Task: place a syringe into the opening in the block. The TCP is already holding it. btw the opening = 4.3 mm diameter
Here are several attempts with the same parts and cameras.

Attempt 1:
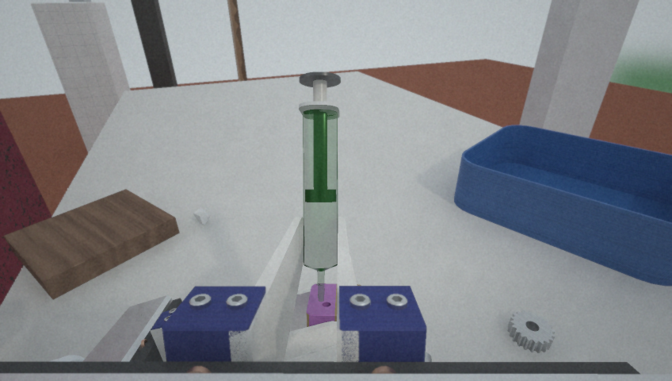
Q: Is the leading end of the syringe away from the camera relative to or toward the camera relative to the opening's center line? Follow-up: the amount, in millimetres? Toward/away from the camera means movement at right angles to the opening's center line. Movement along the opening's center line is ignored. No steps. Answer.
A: 2.9 mm toward

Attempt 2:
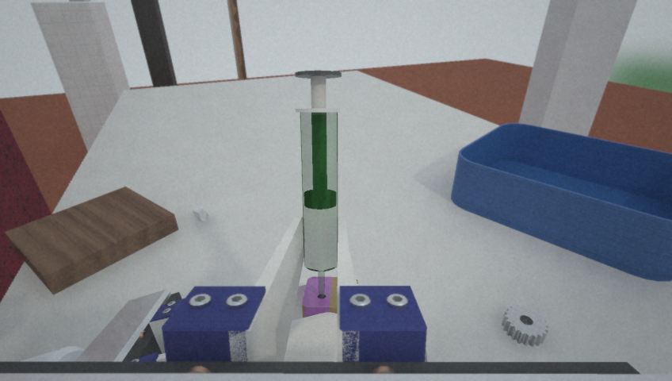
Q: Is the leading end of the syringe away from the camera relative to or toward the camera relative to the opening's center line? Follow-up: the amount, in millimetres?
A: 0.0 mm

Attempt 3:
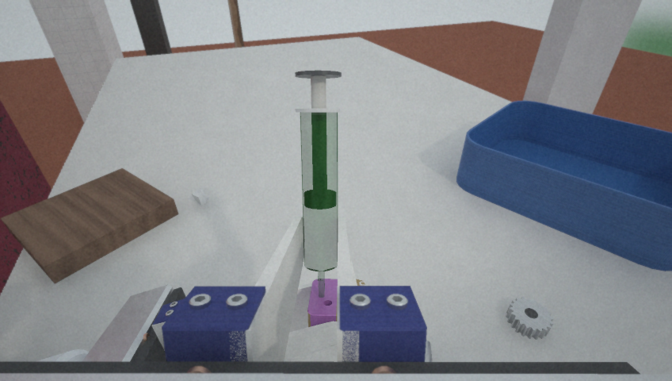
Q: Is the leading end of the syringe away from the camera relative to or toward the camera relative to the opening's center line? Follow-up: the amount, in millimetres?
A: 5.1 mm away

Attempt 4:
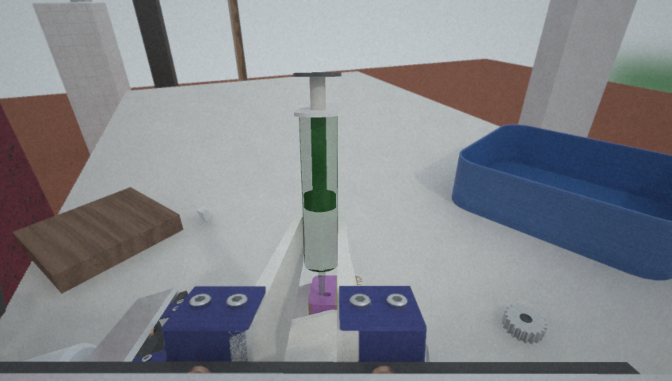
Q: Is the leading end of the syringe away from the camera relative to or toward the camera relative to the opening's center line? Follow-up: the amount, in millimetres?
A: 2.5 mm toward

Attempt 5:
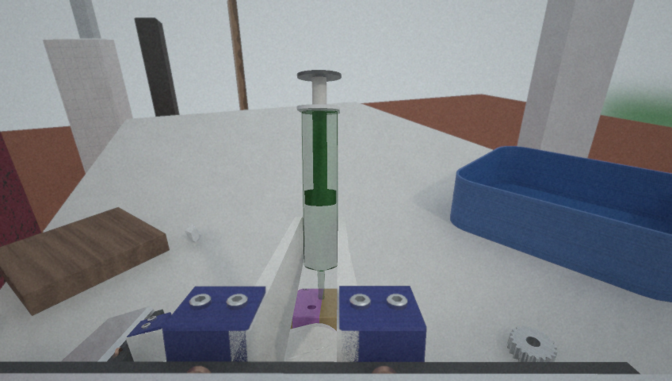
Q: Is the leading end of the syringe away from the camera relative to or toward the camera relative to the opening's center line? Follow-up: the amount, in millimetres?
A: 8.6 mm away

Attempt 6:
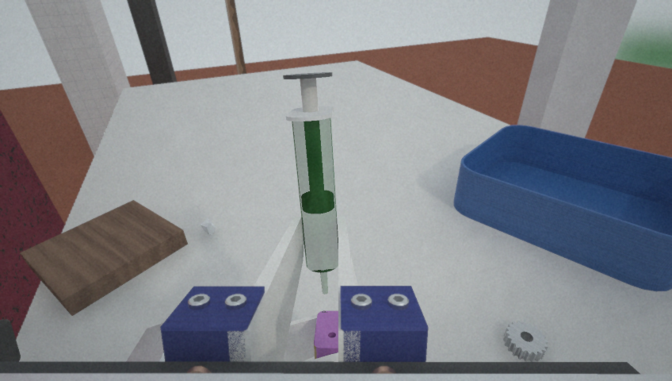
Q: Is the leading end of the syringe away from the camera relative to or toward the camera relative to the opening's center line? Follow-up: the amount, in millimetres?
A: 1.6 mm away

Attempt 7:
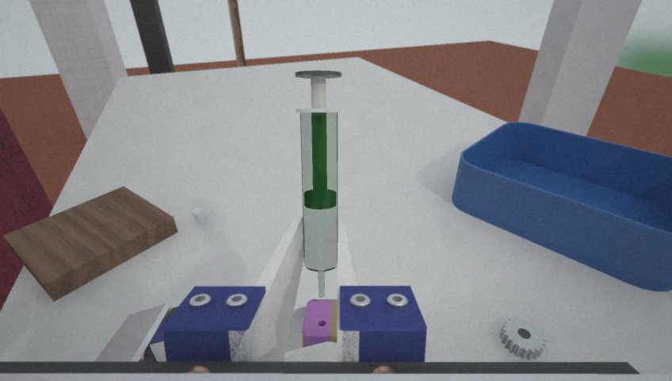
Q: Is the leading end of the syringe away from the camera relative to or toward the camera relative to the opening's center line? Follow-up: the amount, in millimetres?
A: 3.9 mm away

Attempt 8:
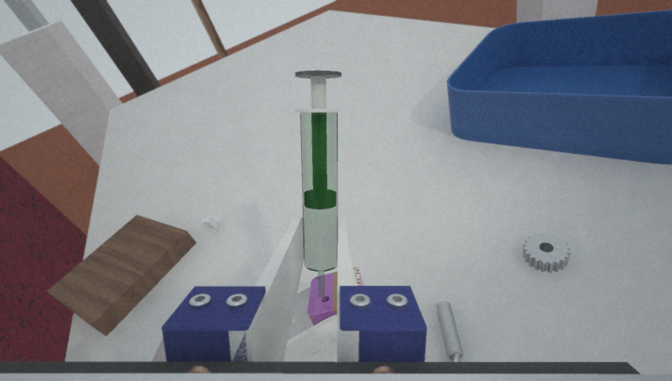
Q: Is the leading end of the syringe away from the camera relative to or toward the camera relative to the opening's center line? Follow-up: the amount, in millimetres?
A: 0.7 mm toward
